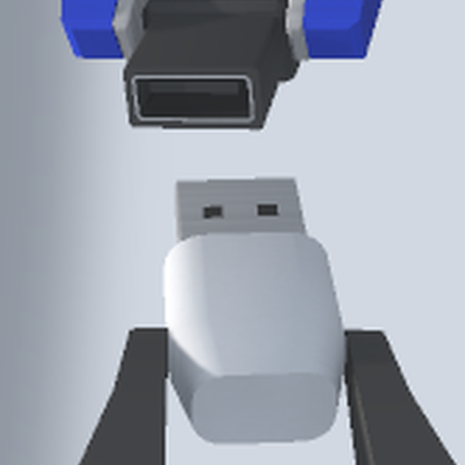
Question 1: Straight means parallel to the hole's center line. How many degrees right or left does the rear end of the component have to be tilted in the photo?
16° left.
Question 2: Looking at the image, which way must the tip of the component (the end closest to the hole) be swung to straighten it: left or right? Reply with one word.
right
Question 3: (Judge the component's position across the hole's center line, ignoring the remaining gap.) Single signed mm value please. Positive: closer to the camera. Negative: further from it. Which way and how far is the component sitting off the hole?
-3
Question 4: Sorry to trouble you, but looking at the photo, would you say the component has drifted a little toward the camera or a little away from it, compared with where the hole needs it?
away
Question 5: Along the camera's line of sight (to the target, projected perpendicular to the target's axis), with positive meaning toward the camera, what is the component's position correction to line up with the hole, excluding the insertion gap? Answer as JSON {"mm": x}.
{"mm": 3}
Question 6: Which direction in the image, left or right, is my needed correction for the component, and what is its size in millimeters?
Left, 8 mm
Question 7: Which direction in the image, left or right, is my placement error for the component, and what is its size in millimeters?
Right, 8 mm
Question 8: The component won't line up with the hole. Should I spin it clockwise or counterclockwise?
Spin it 6° counterclockwise.
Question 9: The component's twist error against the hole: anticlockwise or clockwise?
The twist error is clockwise.
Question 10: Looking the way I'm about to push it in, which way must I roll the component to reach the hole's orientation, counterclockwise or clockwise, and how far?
Counterclockwise, 6°.
